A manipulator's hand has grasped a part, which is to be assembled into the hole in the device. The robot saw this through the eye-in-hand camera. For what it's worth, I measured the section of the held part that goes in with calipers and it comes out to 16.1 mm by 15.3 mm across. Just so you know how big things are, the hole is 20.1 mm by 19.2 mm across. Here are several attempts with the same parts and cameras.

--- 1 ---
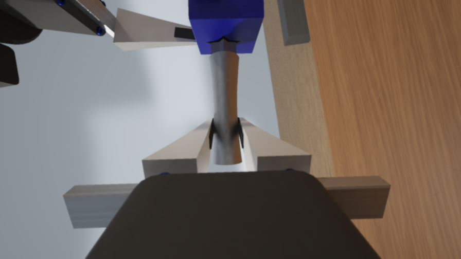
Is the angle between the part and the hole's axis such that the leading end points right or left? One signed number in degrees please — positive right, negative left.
0

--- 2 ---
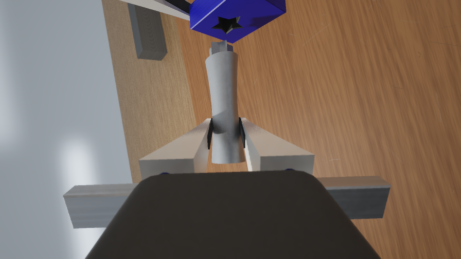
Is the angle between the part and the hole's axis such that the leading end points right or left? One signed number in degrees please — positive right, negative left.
0
